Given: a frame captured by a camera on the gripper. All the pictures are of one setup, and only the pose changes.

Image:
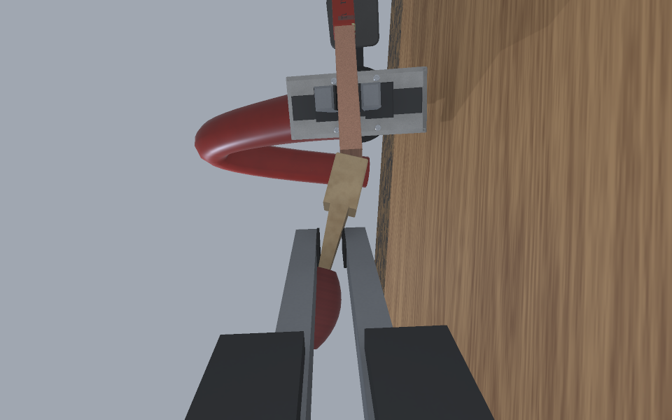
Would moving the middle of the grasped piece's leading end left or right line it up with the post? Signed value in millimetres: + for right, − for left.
0.0

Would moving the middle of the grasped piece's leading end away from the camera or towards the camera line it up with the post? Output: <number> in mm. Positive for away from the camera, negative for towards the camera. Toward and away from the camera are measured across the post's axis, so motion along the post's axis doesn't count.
+0.1

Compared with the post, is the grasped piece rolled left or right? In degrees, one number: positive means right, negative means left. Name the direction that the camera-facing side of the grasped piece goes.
+3

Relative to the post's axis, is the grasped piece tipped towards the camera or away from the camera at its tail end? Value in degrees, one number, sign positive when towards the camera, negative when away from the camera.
-1

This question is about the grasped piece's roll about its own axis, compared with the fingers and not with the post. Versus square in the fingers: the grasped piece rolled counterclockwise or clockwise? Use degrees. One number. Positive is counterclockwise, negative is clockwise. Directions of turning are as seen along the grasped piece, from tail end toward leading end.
+1

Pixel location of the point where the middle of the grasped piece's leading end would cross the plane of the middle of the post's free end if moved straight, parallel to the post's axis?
[351, 153]

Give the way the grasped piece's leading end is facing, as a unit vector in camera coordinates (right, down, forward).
[0.24, -0.94, 0.25]

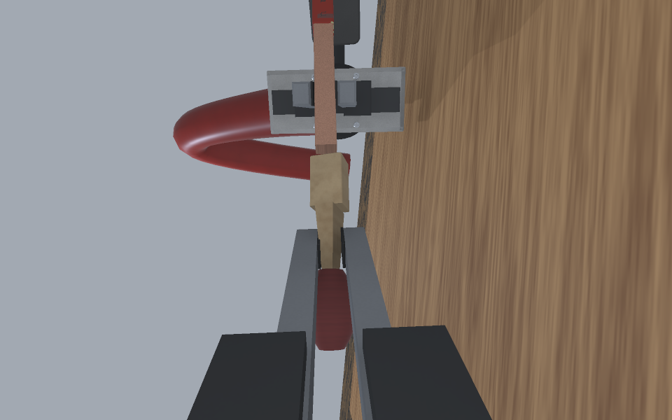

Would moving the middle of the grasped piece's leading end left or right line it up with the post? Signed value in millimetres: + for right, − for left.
-1.4

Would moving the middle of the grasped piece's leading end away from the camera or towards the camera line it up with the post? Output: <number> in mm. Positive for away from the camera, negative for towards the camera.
+3.1

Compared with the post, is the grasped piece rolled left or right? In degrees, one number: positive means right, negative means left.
-15

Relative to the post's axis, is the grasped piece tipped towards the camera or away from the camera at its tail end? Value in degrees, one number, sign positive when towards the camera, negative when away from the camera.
0

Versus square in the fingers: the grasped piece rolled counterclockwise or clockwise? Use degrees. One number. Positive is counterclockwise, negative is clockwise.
+15

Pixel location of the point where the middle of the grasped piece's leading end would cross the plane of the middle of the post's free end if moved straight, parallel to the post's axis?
[329, 146]

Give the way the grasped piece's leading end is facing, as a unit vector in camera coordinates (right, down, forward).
[-0.02, -0.96, 0.28]

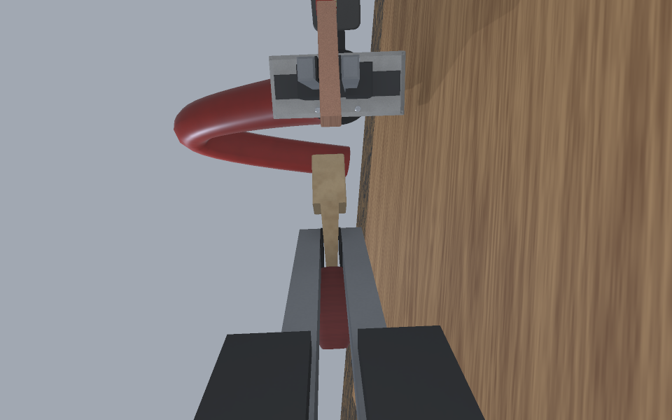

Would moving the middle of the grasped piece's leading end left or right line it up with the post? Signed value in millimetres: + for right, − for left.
+2.0

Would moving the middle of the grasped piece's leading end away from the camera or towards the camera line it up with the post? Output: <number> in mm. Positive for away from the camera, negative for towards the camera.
+1.9

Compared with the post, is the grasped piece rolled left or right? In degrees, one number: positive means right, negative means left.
0

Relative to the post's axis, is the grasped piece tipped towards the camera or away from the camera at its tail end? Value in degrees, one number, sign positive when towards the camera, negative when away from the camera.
+4

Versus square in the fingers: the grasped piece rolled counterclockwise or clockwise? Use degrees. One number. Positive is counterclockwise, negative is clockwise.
0

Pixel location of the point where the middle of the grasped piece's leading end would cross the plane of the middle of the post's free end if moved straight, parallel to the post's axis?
[326, 119]

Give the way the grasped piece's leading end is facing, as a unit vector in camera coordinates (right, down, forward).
[-0.04, -0.94, 0.33]

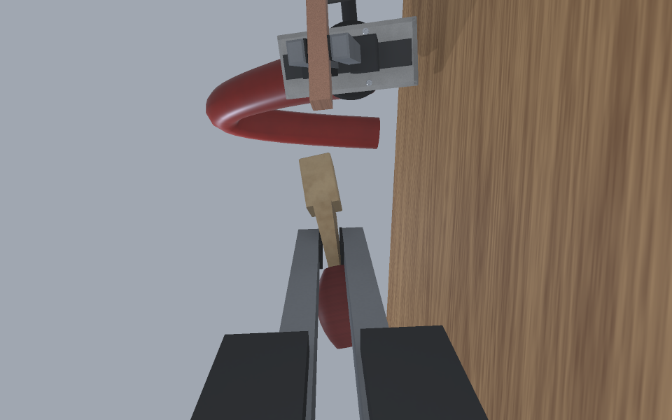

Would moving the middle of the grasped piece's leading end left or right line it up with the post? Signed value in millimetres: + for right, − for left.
+3.4

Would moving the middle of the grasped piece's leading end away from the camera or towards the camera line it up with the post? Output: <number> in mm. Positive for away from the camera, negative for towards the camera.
+1.8

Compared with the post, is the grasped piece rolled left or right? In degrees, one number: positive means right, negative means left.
+1

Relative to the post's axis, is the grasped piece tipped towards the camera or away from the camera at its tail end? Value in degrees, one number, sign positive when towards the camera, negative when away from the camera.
+8

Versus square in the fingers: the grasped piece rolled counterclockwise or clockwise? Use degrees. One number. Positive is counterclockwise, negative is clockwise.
+7

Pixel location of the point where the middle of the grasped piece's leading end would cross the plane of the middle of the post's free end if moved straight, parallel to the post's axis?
[314, 103]

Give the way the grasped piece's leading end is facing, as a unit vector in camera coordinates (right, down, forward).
[-0.18, -0.93, 0.33]

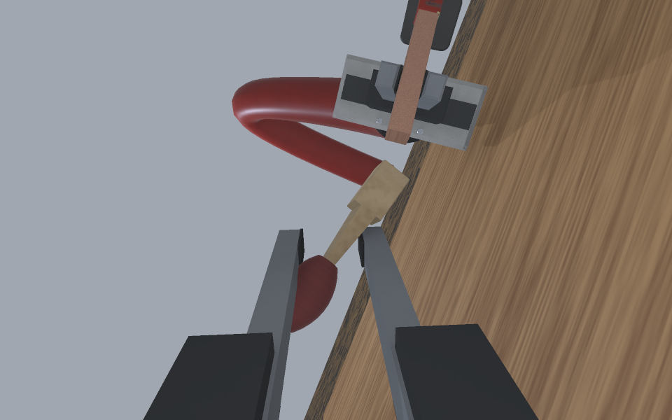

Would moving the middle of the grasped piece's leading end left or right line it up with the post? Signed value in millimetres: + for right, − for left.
-1.5

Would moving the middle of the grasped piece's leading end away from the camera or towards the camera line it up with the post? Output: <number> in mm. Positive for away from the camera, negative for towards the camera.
-8.8

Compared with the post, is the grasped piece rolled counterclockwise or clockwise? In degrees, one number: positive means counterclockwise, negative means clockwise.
-12

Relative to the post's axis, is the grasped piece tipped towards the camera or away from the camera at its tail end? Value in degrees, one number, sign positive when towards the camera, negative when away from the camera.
+3

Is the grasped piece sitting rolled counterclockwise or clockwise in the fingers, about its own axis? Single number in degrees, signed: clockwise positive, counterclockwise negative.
+14

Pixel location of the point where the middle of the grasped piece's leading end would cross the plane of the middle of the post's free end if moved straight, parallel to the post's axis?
[398, 147]

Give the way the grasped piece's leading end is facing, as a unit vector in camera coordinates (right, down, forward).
[0.58, -0.77, 0.27]

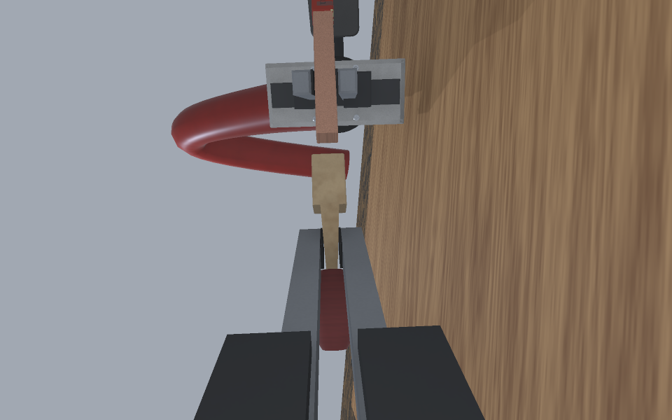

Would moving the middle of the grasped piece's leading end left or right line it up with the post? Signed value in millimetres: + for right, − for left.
0.0

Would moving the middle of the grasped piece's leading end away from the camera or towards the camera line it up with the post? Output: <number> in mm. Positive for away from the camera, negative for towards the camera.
0.0

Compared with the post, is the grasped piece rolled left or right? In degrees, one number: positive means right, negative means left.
0

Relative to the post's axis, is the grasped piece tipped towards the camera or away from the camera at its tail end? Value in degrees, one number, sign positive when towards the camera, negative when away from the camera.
0

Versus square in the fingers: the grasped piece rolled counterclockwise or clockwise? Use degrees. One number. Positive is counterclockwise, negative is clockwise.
0

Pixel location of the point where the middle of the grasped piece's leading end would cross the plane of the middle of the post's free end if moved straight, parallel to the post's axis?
[327, 138]

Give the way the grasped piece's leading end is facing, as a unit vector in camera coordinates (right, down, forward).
[-0.04, -0.96, 0.27]

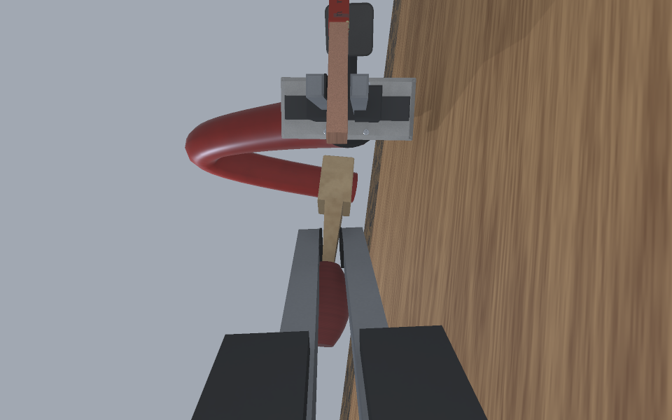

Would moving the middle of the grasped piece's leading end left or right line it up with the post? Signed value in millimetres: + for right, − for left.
-1.0

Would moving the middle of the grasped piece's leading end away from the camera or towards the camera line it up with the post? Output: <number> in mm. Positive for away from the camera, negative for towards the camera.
-3.6

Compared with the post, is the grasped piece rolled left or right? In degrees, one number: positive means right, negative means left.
0

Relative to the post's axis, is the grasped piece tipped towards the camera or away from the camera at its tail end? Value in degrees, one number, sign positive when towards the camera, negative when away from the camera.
+6

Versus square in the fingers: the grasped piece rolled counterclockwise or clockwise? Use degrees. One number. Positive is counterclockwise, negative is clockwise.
-1

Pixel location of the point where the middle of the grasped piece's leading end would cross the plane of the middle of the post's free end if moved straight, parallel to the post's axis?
[338, 142]

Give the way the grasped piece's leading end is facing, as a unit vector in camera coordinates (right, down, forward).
[0.09, -0.89, 0.44]

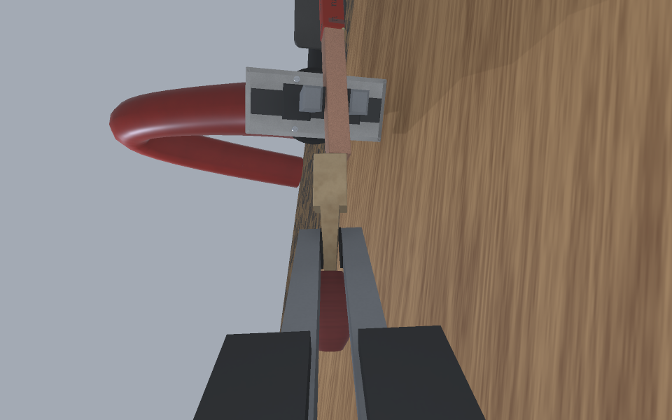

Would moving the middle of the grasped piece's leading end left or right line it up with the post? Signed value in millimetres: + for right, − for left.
+3.4

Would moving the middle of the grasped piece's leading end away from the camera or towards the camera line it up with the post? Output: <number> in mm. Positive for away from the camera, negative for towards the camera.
+2.2

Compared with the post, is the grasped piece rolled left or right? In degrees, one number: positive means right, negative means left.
-13

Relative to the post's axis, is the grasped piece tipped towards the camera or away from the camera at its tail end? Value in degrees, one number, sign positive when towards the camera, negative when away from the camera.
-3

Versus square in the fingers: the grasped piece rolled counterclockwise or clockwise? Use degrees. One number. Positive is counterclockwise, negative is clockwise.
+2

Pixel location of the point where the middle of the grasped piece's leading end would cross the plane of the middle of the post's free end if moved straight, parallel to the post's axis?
[330, 156]

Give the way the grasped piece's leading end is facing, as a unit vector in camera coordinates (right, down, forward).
[0.00, -0.97, 0.22]
